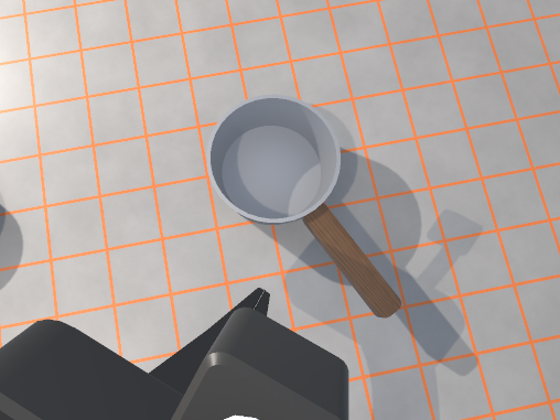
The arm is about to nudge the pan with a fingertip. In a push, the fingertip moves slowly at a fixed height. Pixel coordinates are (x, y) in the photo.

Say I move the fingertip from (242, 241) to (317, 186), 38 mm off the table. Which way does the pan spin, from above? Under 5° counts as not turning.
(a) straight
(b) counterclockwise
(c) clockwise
b
